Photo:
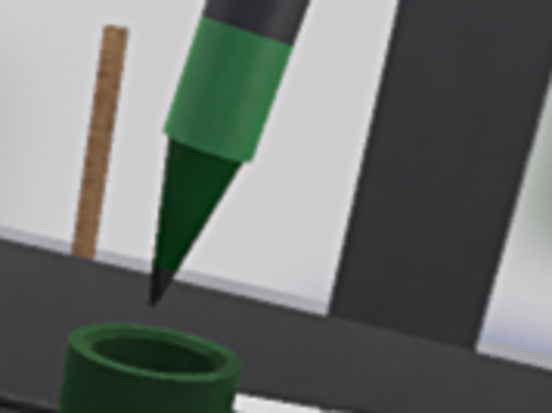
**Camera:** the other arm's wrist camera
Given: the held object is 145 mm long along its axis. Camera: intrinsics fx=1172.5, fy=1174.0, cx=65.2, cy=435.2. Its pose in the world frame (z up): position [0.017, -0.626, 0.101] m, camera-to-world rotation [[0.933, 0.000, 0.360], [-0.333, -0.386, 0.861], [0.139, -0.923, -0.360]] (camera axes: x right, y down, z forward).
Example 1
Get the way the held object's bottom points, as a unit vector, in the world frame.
[-0.14, 0.07, -0.99]
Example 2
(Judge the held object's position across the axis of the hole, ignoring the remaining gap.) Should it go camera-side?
Yes.
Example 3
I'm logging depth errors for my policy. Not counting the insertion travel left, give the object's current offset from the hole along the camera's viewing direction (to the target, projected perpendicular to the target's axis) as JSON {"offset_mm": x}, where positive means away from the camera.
{"offset_mm": 14.7}
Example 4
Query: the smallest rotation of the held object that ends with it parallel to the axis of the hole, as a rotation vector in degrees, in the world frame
[-4, -8, 0]
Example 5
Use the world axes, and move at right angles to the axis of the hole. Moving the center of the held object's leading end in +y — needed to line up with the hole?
no
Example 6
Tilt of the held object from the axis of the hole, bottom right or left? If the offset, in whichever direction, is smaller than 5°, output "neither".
left
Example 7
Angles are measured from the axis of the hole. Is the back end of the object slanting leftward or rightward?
It slants rightward.
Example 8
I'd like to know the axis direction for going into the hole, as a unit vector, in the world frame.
[0.00, 0.00, -1.00]
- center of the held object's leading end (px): (151, 304)
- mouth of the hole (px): (155, 350)
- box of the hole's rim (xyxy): [91, 330, 218, 372]
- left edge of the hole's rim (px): (92, 339)
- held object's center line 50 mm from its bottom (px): (242, 45)
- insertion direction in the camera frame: [-0.14, 0.92, 0.36]
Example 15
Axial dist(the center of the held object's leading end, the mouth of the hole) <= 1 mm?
no
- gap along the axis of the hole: 4.6 mm
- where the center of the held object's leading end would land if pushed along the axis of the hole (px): (148, 327)
